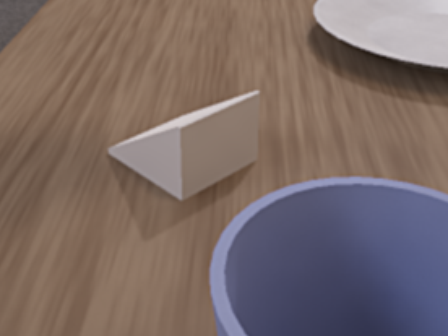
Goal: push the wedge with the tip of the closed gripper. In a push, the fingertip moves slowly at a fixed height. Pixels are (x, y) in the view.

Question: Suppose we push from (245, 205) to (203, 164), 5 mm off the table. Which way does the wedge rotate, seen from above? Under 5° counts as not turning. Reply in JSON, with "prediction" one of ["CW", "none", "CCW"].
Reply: {"prediction": "none"}
